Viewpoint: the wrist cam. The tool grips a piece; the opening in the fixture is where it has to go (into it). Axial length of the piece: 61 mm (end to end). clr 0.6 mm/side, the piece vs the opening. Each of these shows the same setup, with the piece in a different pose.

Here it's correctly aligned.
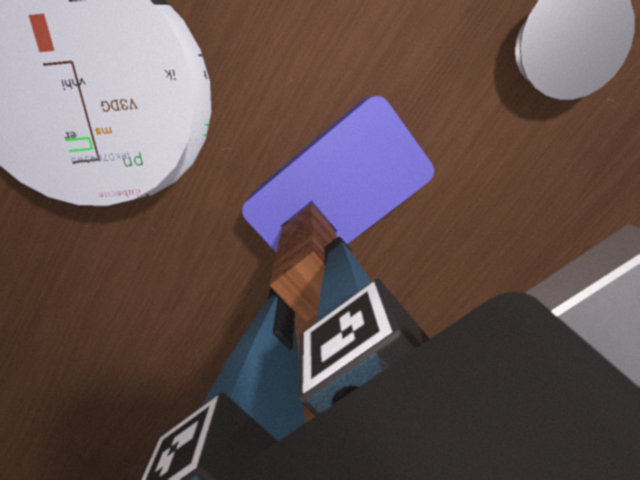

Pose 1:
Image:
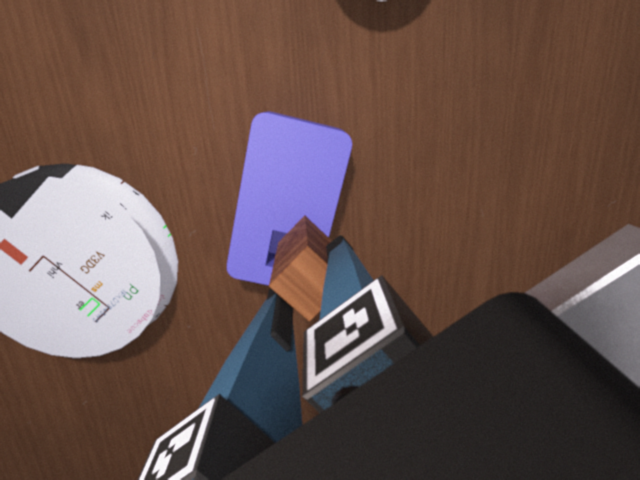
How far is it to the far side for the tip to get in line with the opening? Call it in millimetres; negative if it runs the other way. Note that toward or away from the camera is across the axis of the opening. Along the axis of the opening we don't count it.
+8.5
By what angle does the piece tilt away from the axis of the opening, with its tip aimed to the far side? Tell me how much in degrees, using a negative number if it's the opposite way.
+6.7
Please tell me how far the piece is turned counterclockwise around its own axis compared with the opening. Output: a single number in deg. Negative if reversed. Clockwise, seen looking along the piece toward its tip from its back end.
-30.9
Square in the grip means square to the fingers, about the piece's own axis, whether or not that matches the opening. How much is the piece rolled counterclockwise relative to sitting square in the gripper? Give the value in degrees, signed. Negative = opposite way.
+6.7
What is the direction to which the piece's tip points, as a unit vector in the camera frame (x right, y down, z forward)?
[-0.05, -0.22, 0.97]
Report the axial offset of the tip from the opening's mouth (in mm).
6.6

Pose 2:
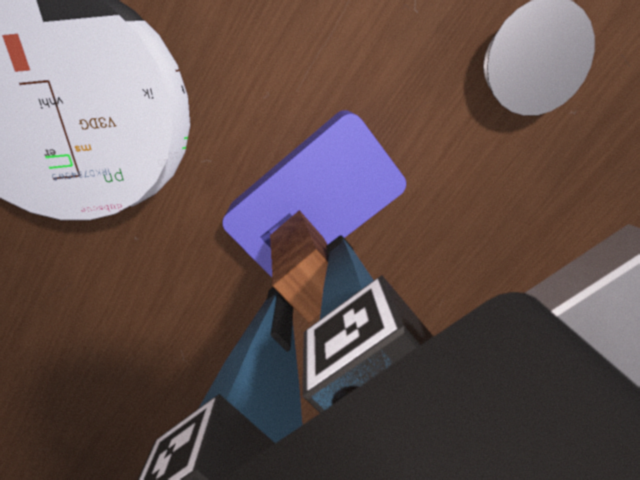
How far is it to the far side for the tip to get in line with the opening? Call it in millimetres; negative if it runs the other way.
+4.4
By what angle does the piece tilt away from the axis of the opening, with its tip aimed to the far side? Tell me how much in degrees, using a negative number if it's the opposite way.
+6.4
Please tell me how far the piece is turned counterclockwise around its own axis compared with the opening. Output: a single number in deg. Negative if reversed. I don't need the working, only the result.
0.0
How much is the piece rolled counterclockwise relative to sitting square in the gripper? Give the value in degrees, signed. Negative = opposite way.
+0.1
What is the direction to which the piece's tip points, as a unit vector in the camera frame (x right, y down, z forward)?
[-0.13, -0.27, 0.95]
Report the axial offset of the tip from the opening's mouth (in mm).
7.5

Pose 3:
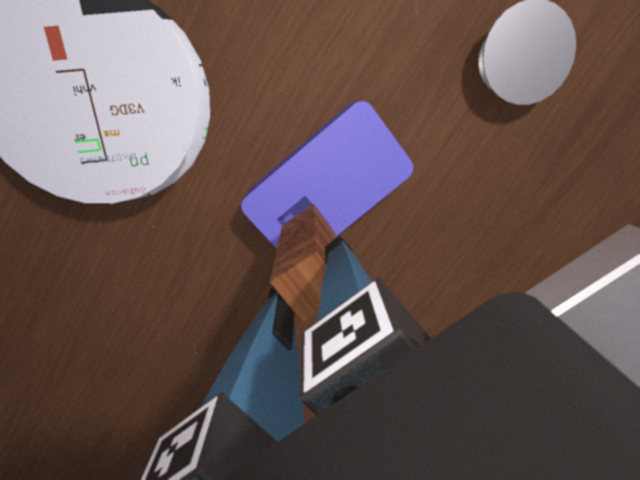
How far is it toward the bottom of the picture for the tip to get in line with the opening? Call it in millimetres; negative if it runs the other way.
+1.2
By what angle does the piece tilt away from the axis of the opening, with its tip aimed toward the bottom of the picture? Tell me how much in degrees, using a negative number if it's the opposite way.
-2.2
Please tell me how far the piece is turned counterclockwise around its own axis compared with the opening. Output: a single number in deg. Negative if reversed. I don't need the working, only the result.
-4.7
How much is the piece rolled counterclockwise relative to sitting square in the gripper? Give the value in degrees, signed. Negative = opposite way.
-4.7
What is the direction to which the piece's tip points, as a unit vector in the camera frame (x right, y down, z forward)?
[-0.03, -0.33, 0.94]
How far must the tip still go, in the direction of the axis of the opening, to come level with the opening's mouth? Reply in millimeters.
Can't tell exactly when looking along the axis: roughly 12 to 33 mm. A look from the side would settle it.

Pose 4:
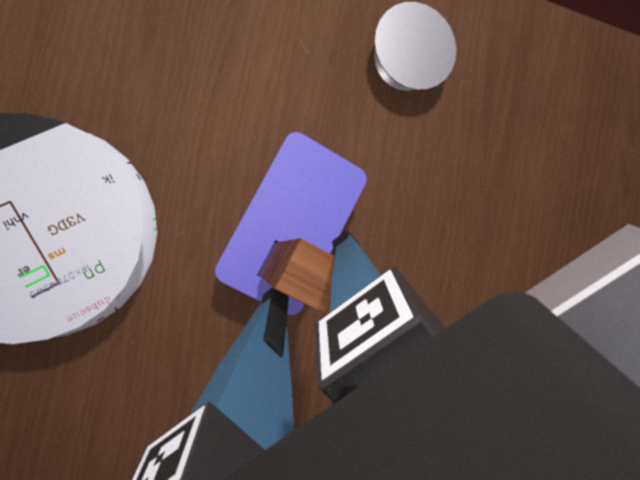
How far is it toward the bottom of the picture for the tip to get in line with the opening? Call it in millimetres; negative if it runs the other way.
-0.3
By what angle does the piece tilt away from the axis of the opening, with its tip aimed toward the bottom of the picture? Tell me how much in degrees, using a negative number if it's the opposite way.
0.0
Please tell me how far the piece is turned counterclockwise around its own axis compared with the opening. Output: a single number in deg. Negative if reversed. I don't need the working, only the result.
0.0
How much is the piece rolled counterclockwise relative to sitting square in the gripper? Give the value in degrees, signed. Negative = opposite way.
+22.1
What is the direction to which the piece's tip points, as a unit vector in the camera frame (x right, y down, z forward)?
[-0.22, 0.02, 0.97]
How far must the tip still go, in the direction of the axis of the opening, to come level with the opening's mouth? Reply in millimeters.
Can't tell exactly when looking along the axis: roughly 0 to 18 mm. A look from the side would settle it.

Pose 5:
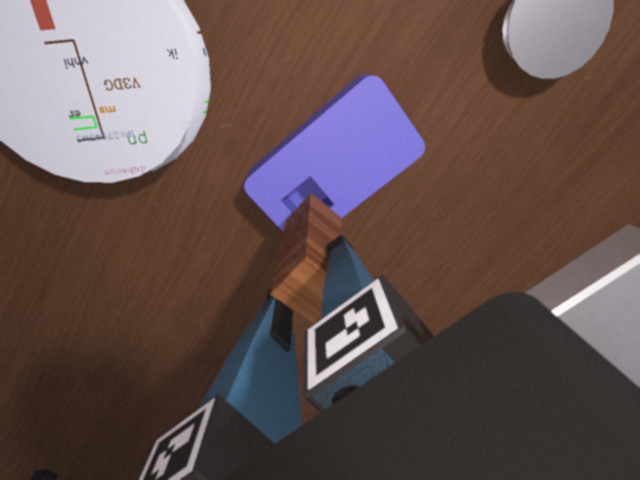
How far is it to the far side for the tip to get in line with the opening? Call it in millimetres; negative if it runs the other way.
-2.2
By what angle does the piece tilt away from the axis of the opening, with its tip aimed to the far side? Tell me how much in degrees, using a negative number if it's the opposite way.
-0.6
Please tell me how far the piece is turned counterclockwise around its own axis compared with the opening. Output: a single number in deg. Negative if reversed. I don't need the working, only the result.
+10.4
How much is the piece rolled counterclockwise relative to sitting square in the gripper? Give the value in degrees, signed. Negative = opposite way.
+10.3
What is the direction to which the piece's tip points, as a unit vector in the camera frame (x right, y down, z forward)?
[0.00, -0.43, 0.90]
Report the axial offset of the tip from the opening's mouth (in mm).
16.6
